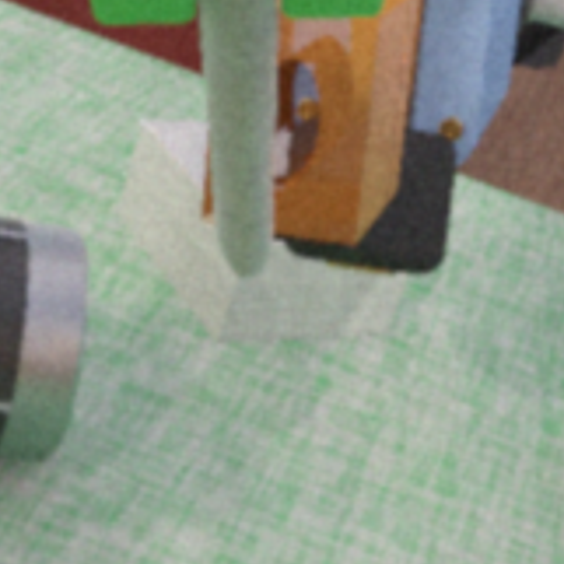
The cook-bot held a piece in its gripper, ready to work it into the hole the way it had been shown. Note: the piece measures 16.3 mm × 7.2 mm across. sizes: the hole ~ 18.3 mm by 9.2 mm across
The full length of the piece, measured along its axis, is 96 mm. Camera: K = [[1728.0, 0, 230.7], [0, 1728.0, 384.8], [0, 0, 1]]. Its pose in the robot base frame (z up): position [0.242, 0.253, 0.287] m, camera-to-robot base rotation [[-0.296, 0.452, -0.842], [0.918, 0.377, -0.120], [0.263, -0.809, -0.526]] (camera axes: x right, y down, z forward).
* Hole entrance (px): x=287, y=123
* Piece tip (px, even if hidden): x=243, y=220
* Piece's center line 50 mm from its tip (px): x=239, y=54
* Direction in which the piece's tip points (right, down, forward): [0.01, 0.23, 0.97]
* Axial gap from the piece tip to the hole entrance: 29.4 mm
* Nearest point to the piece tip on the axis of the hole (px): x=235, y=165
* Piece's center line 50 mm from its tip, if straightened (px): x=121, y=334
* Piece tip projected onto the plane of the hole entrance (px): x=293, y=172

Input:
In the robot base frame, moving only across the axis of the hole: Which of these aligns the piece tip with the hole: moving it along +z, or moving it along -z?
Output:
+z

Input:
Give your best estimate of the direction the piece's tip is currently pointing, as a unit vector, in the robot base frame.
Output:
[-0.72, -0.02, -0.70]

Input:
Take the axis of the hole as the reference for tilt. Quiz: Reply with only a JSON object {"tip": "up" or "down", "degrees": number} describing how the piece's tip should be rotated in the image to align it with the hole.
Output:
{"tip": "up", "degrees": 32}

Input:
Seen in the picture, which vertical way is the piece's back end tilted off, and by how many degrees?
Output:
Up, 32°

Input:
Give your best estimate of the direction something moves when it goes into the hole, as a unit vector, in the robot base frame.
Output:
[-0.99, 0.00, -0.16]

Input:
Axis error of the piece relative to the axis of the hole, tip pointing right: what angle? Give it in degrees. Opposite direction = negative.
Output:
-11

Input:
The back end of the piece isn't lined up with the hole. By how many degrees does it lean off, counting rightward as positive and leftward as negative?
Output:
+11°

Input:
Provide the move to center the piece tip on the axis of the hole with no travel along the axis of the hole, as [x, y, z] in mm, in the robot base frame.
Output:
[-1.0, -3.2, 6.2]

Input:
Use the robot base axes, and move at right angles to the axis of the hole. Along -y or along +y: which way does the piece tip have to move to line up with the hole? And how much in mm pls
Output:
-y, 3.2 mm

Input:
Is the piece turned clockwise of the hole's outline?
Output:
No.

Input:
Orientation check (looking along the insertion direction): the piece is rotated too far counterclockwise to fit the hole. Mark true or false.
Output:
True

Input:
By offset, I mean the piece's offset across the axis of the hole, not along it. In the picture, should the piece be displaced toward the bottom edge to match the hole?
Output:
No

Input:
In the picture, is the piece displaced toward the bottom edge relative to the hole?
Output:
Yes
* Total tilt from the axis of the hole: 35 degrees
